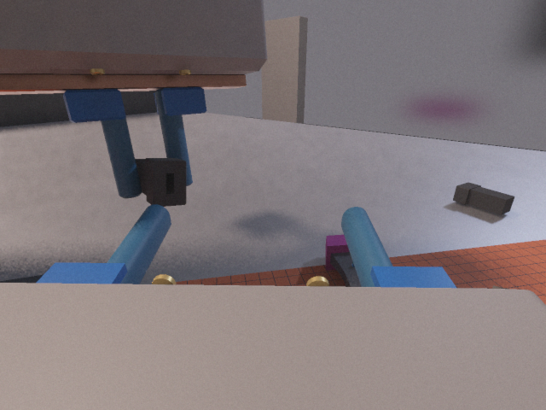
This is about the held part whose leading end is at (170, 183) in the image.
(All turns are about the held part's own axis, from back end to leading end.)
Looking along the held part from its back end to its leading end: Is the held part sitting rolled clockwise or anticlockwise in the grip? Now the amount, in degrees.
10° anticlockwise
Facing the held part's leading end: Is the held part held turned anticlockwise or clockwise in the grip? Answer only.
Clockwise
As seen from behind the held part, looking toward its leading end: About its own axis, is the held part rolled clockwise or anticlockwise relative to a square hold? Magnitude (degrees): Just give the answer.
10° anticlockwise
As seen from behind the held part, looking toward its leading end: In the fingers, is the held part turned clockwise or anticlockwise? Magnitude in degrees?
10° anticlockwise
